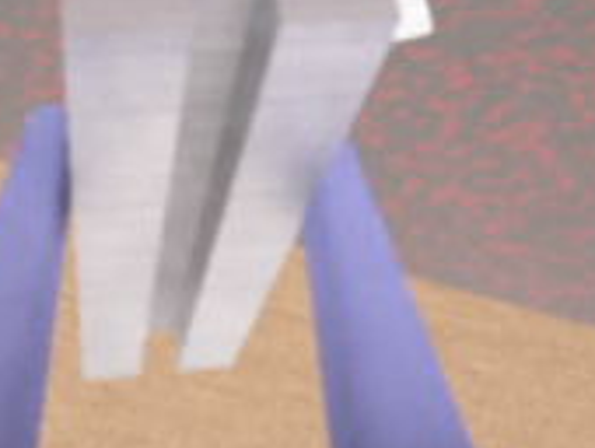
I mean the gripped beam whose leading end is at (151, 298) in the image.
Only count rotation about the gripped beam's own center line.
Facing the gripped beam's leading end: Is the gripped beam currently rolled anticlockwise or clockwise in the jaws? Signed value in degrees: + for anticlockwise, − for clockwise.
-6
